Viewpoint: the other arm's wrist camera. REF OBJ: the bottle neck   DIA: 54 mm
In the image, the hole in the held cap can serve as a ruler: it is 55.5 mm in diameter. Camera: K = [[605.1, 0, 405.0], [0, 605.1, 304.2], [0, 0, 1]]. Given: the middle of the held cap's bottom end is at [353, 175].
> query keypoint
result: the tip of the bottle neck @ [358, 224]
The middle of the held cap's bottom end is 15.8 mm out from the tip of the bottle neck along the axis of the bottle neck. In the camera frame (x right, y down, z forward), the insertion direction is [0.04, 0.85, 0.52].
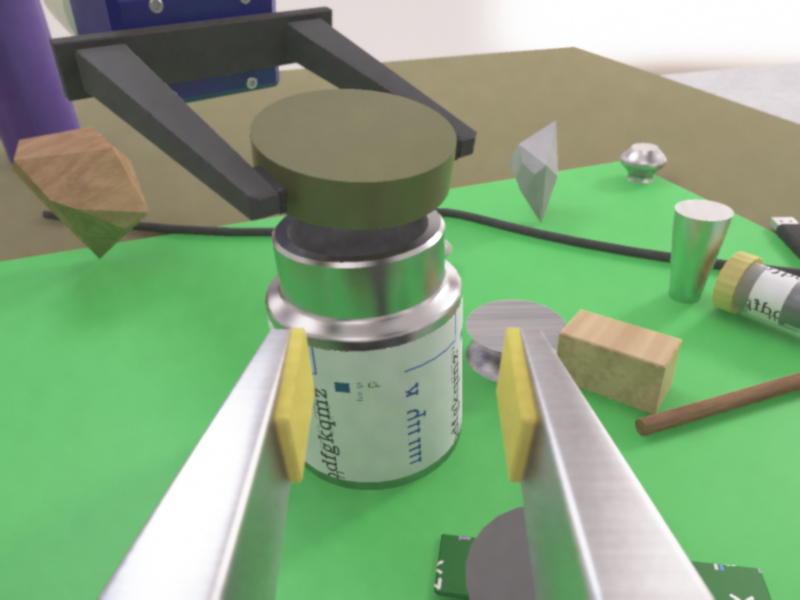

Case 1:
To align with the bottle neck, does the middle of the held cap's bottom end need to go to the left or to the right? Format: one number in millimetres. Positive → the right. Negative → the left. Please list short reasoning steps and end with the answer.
Lower end at [353, 175], bottle neck at [358, 224]
Gap along the axis ≈ 15.8 mm
Pushed straight on, it lands at [358, 224]
Its miss has a component of 0.3 px to the right
Scale that way ≈ 3.21 px/mm
Offset = 0.3 / 3.21 = 0.1 mm
Answer: -0.1
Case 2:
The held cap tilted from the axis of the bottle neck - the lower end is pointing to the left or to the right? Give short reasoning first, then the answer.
Lower end at [353, 175]
10 mm back along its center line: [354, 144]
If it were straight, that would be at [350, 142]
The difference has a component of 3.6 px to the right
At about 3.47 px/mm, that's 3.6 / 3.47 = 1.0 mm
Its tail end leans asin(1.0 / 10) = 6° that way, so its lower end points to the left
Answer: left
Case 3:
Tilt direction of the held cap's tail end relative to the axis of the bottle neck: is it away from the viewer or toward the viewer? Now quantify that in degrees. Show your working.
If it were straight, the held cap would be seen about 71° from end-on
It's seen about 61° from end-on
Its tail end leans 71 - 61 = 10° toward the viewer, so its lower end points away from the viewer
Answer: 10 degrees toward
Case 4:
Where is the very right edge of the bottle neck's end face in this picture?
[439, 217]
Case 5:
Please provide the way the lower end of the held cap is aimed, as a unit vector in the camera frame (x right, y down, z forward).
[-0.08, 0.75, 0.66]
